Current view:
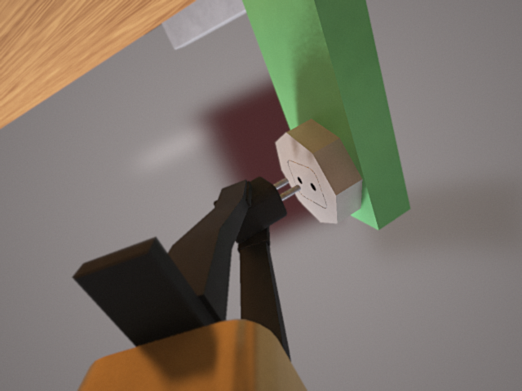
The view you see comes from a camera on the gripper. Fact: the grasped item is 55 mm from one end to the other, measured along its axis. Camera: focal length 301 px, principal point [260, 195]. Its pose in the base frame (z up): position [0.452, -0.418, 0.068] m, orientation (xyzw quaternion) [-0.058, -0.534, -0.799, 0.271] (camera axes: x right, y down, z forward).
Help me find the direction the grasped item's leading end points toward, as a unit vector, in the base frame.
[-1.00, -0.02, 0.00]
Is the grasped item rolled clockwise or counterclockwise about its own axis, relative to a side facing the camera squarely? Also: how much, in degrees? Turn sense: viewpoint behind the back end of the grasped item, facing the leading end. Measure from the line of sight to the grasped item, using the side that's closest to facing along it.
26.6° clockwise
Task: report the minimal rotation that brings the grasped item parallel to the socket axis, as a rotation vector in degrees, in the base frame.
[0, 0, -1]
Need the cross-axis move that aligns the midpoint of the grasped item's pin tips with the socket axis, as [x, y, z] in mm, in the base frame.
[0.0, -1.3, 4.6]
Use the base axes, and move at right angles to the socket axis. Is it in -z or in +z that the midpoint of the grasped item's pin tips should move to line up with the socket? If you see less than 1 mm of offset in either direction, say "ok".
+z
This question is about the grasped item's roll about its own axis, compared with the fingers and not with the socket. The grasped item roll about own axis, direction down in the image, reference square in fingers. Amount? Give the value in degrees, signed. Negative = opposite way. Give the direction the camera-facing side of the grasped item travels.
0.0
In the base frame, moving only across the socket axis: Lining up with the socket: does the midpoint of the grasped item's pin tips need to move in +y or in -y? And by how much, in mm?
1 mm -y
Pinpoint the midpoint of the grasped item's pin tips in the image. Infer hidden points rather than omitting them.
[293, 183]
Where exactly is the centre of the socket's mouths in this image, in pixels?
[306, 183]
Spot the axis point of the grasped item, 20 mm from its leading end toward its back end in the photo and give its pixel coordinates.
[269, 197]
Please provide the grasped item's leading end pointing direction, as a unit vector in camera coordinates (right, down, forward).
[0.85, -0.49, 0.18]
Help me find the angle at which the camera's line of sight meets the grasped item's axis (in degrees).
73.0
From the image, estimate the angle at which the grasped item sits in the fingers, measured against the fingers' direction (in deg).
67.2
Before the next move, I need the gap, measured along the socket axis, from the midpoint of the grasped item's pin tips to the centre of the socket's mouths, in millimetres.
9
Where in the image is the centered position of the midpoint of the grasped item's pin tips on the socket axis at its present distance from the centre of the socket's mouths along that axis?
[296, 189]
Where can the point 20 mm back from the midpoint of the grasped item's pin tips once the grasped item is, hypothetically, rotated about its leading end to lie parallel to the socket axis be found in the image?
[269, 197]
